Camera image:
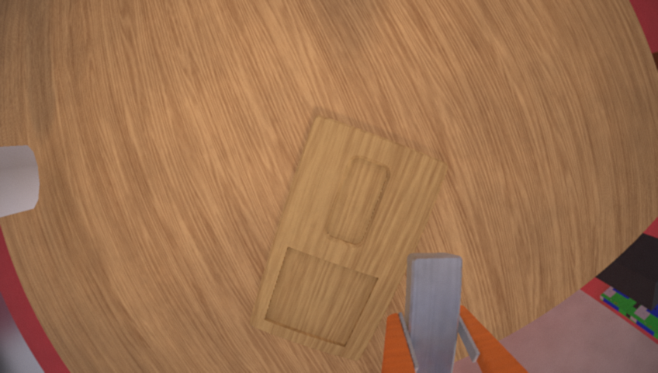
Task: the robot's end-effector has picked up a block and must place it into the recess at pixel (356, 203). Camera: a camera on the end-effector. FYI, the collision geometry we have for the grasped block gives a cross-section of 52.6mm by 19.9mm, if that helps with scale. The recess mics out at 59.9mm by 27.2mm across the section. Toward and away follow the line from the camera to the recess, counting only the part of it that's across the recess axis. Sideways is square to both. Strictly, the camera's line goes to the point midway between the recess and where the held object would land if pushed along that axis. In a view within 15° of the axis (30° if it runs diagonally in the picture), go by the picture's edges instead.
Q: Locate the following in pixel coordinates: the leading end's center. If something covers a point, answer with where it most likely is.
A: [425, 308]
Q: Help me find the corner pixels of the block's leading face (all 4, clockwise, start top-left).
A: [408, 254], [447, 254], [439, 356], [402, 357]
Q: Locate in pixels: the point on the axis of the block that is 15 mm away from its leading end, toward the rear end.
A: [430, 316]
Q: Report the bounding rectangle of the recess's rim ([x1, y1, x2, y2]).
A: [324, 155, 390, 247]
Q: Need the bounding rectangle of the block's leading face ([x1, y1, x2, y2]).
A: [402, 254, 447, 357]
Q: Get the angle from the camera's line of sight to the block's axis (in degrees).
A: 17
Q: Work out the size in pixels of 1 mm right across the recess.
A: 1.4
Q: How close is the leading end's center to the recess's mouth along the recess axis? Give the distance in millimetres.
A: Can't tell exactly when looking along the axis: roughly 65 to 85 mm. A look from the side would settle it.
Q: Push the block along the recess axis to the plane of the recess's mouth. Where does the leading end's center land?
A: [398, 250]
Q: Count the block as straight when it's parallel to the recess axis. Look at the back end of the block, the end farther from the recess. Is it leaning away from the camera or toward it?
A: Toward it
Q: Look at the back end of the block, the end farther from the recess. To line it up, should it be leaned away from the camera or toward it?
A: Away
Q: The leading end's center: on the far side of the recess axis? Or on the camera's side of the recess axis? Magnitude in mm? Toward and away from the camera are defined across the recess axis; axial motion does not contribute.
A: 44.0 mm to the far side
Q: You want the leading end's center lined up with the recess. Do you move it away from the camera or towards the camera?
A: Towards
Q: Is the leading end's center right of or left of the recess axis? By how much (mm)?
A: 15.9 mm right
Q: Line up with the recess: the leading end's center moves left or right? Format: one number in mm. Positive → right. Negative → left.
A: -15.9
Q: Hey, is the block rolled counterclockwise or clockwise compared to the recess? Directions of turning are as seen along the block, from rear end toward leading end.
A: Counterclockwise
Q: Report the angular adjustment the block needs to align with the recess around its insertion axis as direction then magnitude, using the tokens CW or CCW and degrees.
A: CW 20
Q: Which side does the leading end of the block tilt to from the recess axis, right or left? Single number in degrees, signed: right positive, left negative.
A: 0
